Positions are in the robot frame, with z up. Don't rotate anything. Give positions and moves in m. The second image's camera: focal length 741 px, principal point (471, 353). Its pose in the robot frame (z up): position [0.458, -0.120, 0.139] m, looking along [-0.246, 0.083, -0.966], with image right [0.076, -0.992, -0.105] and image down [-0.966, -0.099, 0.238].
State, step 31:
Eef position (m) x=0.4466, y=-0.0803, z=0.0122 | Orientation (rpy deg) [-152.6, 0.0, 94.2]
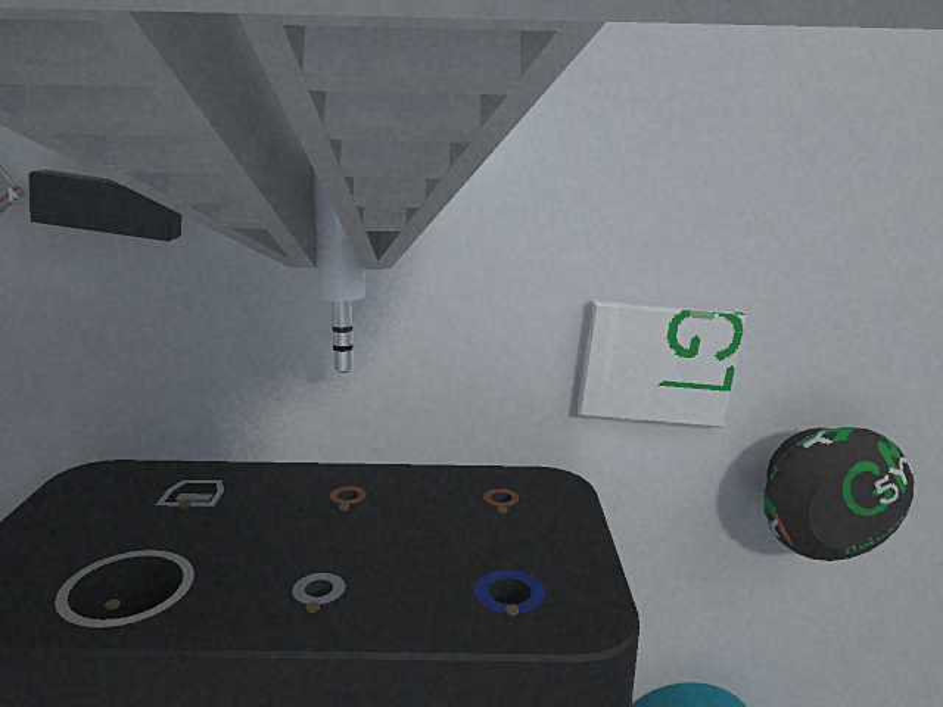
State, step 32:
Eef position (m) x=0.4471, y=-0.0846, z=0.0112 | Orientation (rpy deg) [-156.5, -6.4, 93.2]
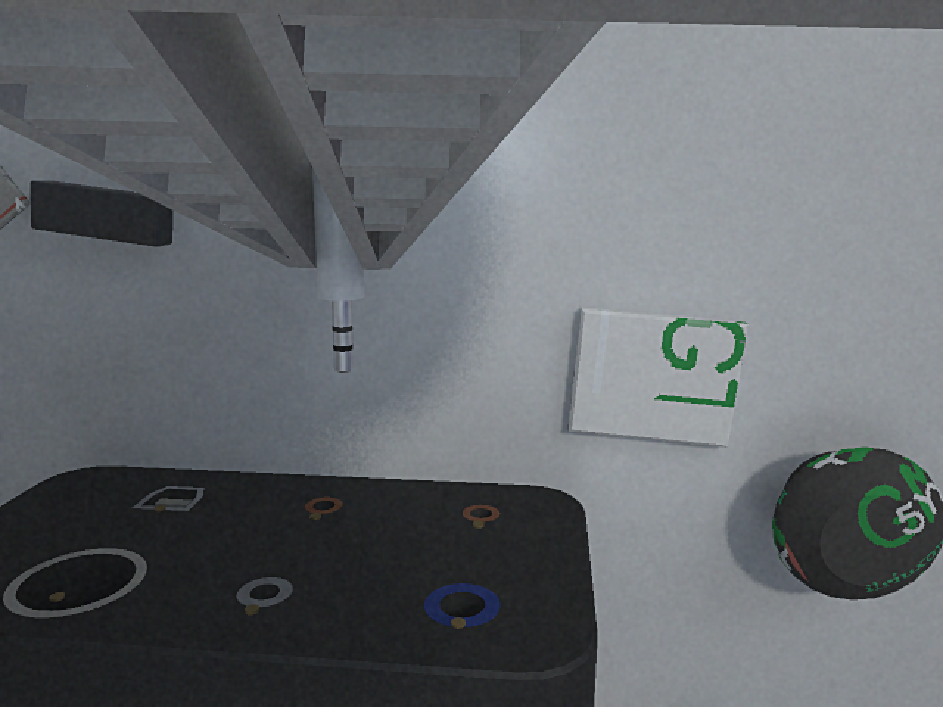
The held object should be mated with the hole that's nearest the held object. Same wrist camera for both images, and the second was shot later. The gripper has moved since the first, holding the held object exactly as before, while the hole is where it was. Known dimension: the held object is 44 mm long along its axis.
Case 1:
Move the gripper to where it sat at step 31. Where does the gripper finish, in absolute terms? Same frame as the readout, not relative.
x=0.4466, y=-0.0803, z=0.0122
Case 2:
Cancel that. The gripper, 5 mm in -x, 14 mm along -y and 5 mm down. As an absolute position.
x=0.4421, y=-0.0986, z=0.0062
